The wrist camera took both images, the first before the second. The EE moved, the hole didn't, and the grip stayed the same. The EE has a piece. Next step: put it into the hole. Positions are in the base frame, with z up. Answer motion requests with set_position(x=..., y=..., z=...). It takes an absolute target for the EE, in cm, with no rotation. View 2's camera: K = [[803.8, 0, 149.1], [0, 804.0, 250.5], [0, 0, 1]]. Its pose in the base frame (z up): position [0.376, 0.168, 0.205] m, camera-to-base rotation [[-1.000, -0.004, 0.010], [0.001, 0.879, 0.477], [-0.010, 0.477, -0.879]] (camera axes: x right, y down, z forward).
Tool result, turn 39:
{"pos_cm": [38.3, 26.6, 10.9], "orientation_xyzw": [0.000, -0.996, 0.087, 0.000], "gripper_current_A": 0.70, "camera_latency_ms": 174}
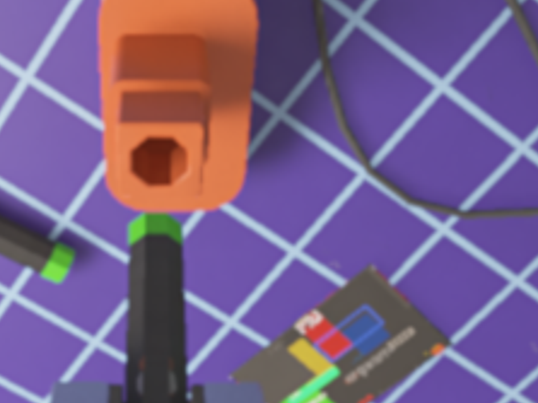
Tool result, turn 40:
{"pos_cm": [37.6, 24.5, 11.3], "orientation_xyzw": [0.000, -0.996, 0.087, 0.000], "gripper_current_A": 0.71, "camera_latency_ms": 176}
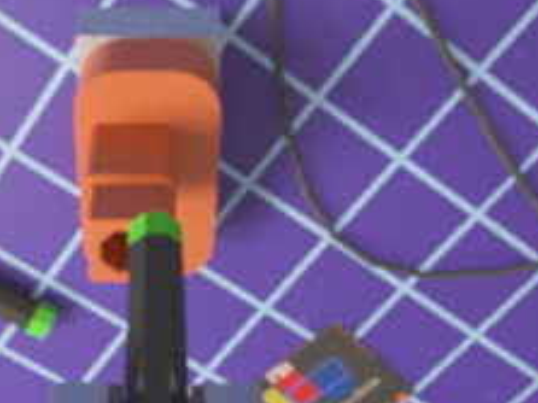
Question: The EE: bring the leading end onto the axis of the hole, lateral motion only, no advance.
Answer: set_position(x=38.2, y=26.0, z=11.0)

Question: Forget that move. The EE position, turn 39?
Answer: [38.3, 26.6, 10.9]

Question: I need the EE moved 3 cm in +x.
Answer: set_position(x=40.6, y=24.5, z=11.3)
